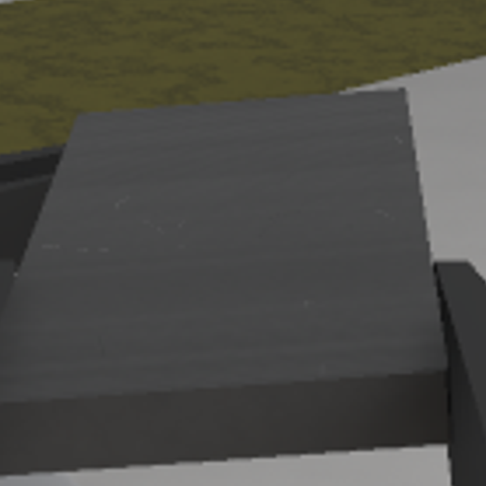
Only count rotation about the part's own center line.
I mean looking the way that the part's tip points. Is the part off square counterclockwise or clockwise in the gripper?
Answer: counterclockwise
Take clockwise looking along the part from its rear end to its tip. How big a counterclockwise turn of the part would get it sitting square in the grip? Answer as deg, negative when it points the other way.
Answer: -5
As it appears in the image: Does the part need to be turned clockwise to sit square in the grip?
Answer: yes
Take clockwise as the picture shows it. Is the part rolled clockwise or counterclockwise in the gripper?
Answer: counterclockwise
